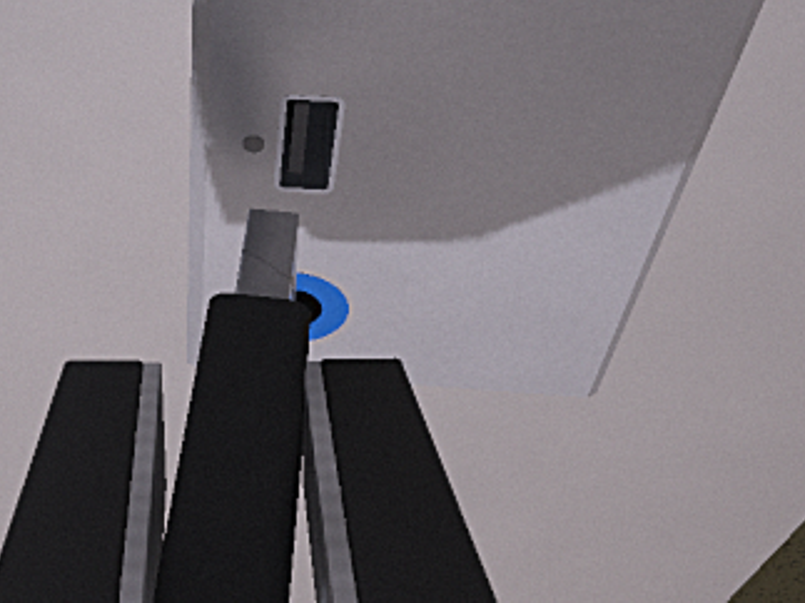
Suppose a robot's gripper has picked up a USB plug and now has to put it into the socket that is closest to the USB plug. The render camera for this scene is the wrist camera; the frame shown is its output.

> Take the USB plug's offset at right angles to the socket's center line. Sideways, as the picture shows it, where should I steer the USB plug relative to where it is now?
Further right
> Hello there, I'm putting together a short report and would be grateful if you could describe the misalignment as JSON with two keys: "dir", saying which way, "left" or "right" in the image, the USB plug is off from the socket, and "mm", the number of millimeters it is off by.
{"dir": "left", "mm": 3.3}
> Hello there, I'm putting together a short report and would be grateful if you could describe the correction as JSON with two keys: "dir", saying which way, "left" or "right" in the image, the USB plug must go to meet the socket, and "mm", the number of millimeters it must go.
{"dir": "right", "mm": 3.3}
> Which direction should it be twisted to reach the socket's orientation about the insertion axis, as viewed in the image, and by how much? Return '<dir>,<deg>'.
clockwise,3
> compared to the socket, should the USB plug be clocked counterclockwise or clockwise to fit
clockwise
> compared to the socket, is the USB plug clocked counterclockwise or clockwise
counterclockwise
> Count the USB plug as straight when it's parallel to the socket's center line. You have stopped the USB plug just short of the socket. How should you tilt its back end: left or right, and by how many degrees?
Right, 5°
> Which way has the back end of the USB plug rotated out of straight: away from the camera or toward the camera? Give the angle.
Toward the camera, 7°
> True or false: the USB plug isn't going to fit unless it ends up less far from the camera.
True
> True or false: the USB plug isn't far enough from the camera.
False
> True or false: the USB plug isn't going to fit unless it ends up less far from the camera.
True
